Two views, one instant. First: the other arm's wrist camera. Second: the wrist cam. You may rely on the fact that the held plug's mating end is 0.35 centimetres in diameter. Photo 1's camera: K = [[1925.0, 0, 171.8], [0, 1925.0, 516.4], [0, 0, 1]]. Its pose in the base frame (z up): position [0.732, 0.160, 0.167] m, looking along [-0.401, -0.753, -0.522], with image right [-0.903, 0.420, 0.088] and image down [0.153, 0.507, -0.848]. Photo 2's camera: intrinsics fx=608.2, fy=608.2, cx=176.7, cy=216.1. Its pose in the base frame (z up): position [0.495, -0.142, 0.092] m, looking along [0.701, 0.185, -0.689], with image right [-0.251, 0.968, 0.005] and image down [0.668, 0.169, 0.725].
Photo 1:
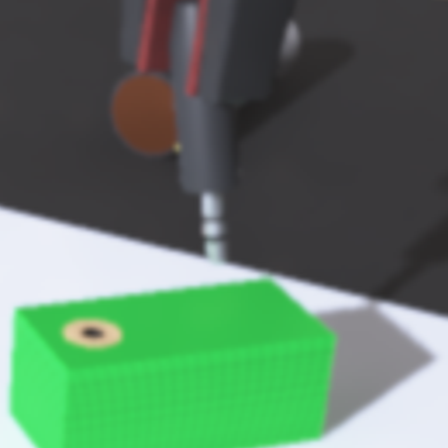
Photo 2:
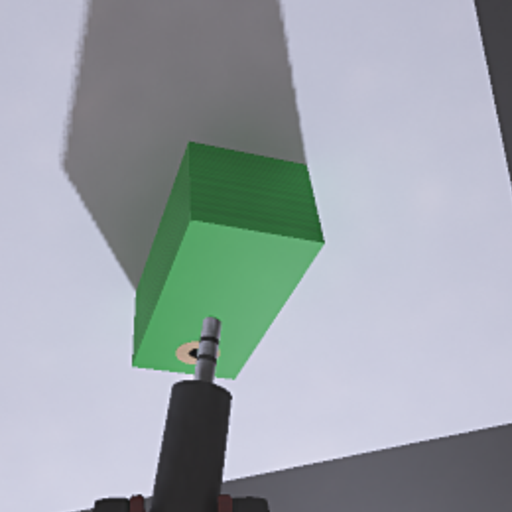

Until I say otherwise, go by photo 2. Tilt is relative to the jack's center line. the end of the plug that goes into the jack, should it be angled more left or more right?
left
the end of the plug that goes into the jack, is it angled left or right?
right
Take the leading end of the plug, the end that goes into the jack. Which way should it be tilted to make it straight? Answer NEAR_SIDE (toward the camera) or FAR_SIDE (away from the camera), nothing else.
FAR_SIDE
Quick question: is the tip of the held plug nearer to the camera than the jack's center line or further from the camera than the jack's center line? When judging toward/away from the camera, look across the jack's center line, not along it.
Nearer
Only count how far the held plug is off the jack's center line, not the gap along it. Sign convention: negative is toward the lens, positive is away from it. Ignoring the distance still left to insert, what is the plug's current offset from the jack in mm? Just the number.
-26
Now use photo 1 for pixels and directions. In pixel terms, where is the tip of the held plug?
[218, 261]
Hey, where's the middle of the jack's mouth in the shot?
[92, 333]
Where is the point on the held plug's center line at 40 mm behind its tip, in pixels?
[198, 33]
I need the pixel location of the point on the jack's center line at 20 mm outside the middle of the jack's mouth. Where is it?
[100, 224]
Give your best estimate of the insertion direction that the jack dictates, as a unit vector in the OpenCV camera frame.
[-0.09, 0.85, 0.52]
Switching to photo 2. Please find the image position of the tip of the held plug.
[212, 319]
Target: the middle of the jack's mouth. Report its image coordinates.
[197, 353]
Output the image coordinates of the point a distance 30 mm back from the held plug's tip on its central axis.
[186, 493]
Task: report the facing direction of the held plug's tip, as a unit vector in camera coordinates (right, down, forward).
[0.17, -0.77, 0.61]
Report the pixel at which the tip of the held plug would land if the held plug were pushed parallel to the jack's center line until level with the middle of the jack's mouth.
[210, 282]
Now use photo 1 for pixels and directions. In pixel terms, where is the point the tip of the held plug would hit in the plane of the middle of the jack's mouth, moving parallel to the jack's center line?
[213, 305]
